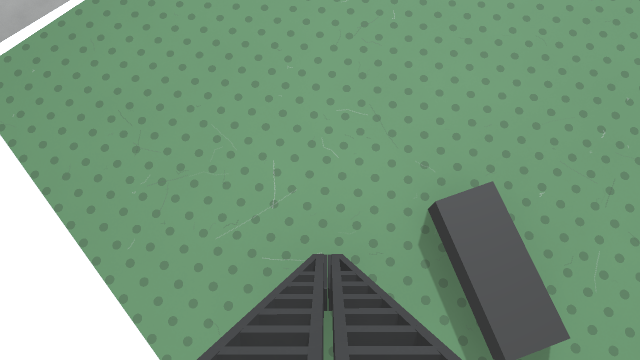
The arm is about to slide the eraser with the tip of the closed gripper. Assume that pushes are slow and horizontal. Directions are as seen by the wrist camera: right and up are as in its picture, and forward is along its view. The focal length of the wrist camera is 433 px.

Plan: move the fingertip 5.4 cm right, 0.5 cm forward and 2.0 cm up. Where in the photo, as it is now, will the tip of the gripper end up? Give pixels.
[467, 209]

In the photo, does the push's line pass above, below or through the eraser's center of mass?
Above it

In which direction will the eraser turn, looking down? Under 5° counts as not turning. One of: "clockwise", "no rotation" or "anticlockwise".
clockwise
